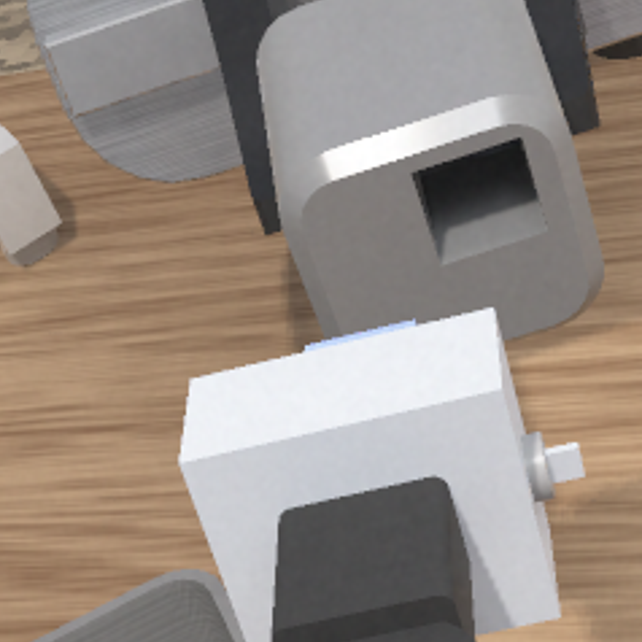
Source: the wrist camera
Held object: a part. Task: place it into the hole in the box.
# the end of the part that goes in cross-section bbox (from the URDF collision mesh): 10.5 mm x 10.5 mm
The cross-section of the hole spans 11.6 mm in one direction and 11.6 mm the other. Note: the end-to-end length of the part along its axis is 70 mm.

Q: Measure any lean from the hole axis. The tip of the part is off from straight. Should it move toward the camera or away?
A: toward
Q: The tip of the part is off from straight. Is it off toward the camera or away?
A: away
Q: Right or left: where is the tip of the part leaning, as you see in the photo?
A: right
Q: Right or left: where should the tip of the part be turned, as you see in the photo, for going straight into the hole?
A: left
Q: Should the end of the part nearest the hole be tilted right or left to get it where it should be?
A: left
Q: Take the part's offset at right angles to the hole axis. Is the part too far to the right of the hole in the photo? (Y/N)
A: N
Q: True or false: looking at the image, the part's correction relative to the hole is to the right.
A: True
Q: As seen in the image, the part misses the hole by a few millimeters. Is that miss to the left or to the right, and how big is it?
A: To the left, 14 mm
